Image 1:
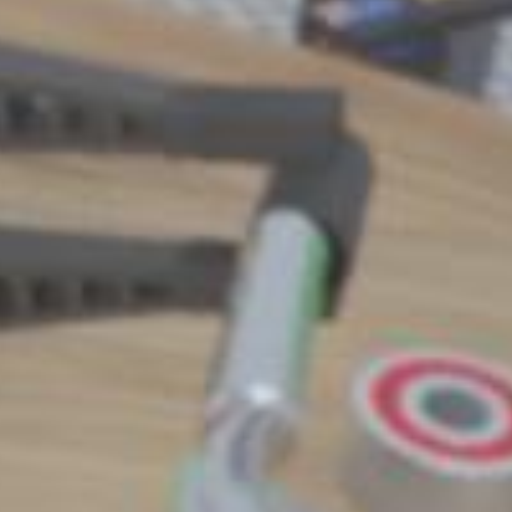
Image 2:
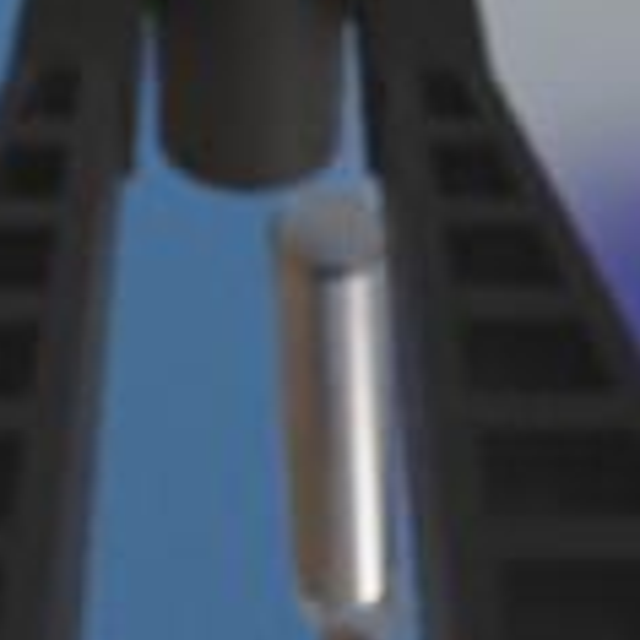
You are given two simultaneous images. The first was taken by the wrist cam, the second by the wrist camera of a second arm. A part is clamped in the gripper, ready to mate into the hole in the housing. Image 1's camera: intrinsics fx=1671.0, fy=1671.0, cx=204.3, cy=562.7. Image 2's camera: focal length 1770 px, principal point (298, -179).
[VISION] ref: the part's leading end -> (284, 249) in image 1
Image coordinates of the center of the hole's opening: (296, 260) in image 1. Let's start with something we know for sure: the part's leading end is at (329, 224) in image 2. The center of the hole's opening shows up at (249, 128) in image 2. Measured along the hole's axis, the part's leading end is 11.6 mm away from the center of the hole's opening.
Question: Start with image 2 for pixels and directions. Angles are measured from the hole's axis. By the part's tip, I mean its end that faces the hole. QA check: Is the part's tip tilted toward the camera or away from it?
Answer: The tip is tilted 4° toward the camera.
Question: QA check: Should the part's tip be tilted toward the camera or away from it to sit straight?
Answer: The tip should be tilted 4° away from the camera.
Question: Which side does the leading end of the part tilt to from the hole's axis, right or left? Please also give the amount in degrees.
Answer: 3° left
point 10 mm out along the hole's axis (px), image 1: (287, 291)
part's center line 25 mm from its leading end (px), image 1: (268, 327)
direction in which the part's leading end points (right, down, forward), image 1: [0.12, -0.55, 0.83]
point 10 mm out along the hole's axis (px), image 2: (249, 211)
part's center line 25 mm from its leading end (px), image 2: (336, 395)
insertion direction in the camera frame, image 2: [0.02, -0.86, -0.51]
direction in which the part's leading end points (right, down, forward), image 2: [-0.04, -0.82, -0.57]
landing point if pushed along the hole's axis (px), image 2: (332, 128)
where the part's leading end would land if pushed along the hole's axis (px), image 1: (296, 214)
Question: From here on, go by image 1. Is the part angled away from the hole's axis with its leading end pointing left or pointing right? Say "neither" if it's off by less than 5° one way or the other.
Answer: neither
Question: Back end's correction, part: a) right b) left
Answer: b
